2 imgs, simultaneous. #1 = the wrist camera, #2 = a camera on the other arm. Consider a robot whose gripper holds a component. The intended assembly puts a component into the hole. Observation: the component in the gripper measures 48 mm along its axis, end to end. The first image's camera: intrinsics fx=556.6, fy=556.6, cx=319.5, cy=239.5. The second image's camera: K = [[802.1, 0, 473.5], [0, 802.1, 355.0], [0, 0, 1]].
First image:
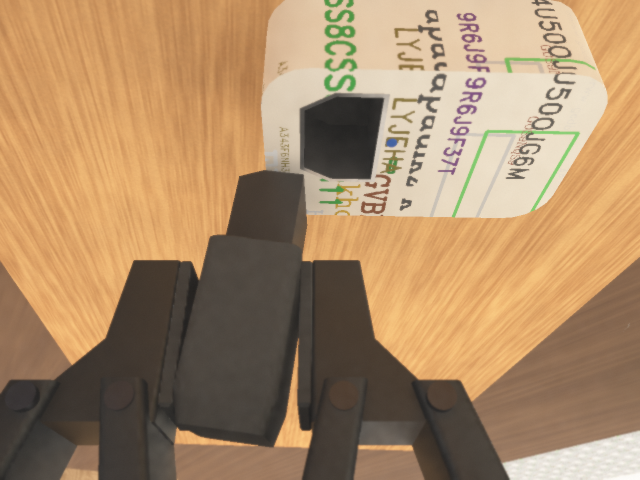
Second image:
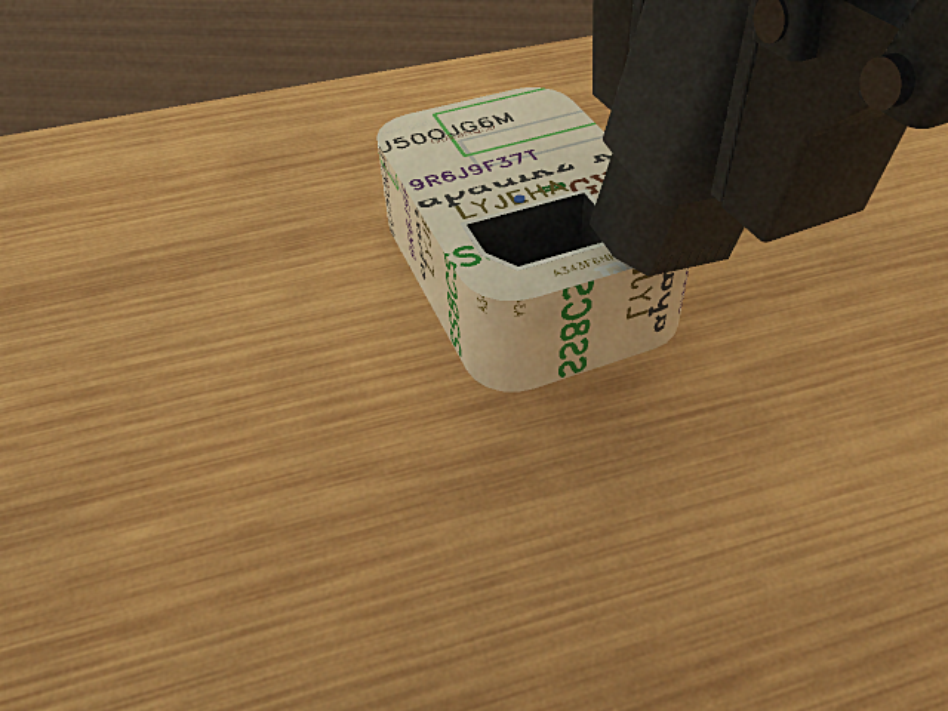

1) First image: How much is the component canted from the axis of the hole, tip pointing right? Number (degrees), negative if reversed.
+7
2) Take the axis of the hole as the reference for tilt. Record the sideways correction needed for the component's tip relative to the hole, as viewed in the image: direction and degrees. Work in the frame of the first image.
Left, 7°
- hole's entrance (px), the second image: [543, 230]
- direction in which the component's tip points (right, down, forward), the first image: [0.13, -0.90, 0.42]
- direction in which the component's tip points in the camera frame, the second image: [-0.14, 0.64, 0.75]
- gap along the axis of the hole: 2.0 mm
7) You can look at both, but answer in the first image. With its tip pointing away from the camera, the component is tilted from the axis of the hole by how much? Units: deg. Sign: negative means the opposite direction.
-8
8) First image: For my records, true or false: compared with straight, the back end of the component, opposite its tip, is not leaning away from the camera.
False
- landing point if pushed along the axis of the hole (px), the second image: [664, 250]
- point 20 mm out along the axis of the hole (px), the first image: [343, 228]
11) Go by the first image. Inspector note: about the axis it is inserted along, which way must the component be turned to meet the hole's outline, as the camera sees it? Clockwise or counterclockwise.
clockwise
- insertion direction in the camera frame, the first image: [0.00, -0.84, 0.55]
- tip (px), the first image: [275, 197]
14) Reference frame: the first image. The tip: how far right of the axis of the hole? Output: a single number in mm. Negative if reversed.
-12.9
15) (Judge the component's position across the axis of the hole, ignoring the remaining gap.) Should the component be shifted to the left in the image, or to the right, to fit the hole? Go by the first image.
It should be shifted to the right.
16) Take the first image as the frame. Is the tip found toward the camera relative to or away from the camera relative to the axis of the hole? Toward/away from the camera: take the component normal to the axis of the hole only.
away
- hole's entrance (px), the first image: [340, 141]
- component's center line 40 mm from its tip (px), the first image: [237, 389]
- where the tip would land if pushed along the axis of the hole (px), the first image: [275, 190]
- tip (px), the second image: [666, 240]
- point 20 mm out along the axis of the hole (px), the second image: [546, 121]
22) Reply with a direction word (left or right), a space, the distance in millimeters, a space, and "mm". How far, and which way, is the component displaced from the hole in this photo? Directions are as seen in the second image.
right 19.8 mm
